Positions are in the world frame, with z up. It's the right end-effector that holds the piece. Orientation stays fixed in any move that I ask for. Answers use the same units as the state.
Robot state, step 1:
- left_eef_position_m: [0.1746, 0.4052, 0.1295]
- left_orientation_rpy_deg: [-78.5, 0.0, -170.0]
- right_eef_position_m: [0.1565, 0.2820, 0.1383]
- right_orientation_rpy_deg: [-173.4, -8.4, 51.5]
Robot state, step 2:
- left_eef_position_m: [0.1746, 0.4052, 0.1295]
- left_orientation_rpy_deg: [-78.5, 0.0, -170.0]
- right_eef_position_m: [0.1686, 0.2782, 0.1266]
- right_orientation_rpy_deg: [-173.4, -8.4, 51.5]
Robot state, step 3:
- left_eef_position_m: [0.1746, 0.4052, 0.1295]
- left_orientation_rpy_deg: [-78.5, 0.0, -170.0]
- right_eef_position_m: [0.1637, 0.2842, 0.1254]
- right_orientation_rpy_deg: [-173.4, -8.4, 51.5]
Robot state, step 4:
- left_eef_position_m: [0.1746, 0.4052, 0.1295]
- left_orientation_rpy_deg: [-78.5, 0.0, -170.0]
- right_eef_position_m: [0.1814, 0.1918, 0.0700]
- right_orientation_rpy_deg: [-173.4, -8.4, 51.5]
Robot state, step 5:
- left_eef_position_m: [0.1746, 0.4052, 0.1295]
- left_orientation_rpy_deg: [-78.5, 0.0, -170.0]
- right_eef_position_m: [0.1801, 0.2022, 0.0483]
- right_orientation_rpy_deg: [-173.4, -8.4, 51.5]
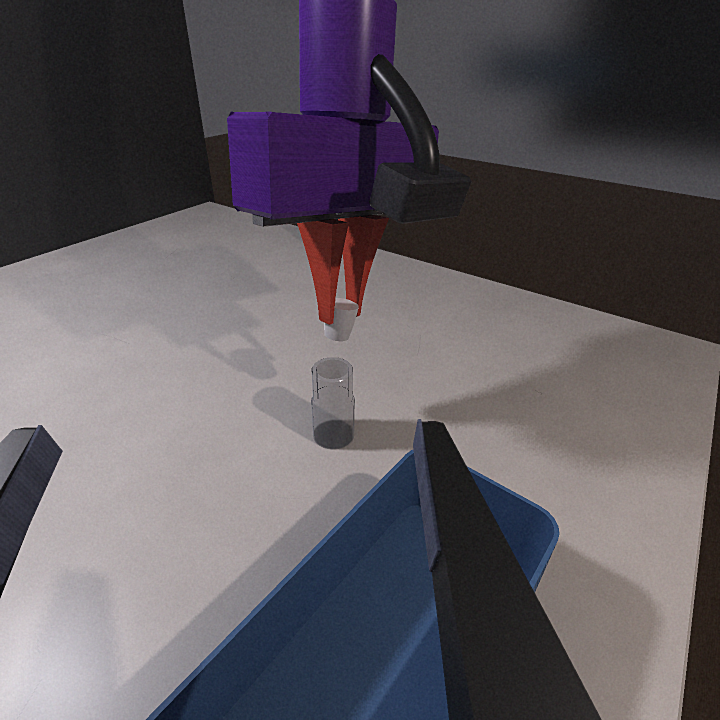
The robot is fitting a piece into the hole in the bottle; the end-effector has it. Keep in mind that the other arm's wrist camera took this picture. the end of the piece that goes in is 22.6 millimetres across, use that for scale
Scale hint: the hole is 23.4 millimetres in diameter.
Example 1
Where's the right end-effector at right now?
[0.1801, 0.2022, 0.0483]

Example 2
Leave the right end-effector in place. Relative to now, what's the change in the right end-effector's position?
[0.0000, 0.0000, 0.0000]

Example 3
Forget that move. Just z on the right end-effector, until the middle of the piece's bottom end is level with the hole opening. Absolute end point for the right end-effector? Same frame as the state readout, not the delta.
[0.1801, 0.2022, 0.0327]

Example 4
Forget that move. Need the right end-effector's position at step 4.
[0.1814, 0.1918, 0.0700]

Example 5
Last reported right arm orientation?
[-173.4, -8.4, 51.5]
